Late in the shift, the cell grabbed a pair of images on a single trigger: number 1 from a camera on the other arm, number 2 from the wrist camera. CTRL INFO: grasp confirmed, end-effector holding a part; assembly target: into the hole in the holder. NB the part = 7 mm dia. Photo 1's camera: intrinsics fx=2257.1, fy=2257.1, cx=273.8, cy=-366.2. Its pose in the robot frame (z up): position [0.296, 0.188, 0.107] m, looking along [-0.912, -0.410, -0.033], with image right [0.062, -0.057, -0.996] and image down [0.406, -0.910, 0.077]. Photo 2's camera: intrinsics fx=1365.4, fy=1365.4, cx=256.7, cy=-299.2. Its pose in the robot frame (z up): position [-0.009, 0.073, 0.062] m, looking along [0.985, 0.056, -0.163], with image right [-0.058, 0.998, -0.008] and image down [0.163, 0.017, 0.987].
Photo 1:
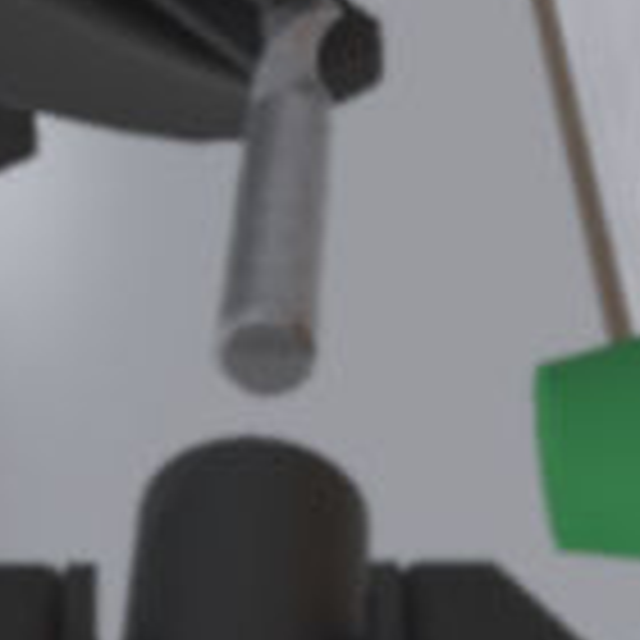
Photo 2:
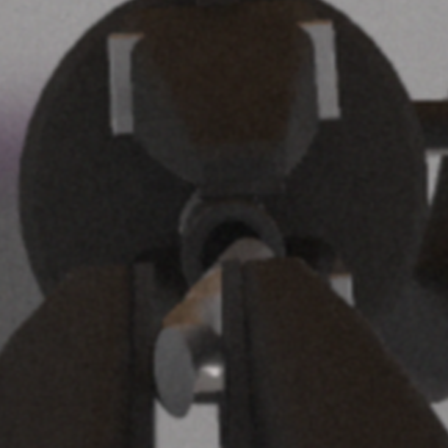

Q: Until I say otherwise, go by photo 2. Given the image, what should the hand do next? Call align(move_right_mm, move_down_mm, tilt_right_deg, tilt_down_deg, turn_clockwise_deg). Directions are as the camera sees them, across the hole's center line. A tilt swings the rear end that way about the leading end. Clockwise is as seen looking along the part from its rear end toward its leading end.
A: align(-1.6, 0.1, 8, 0, 0)
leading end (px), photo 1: (264, 358)
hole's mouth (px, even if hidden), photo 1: (254, 519)
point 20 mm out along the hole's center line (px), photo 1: (269, 299)
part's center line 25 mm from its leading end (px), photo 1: (285, 167)
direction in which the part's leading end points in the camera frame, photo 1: [-0.06, 0.28, -0.96]
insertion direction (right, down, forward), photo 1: [-0.05, 0.41, -0.91]
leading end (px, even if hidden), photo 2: (249, 266)
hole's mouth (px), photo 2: (233, 255)
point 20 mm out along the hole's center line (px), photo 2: (240, 275)
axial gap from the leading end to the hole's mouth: 12 mm
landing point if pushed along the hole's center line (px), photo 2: (244, 255)
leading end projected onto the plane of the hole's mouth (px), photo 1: (254, 500)
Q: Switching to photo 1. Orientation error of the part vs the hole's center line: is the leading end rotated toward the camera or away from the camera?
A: toward
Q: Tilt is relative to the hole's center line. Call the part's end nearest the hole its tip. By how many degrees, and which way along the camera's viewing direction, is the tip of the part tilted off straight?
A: 7.9° toward the camera
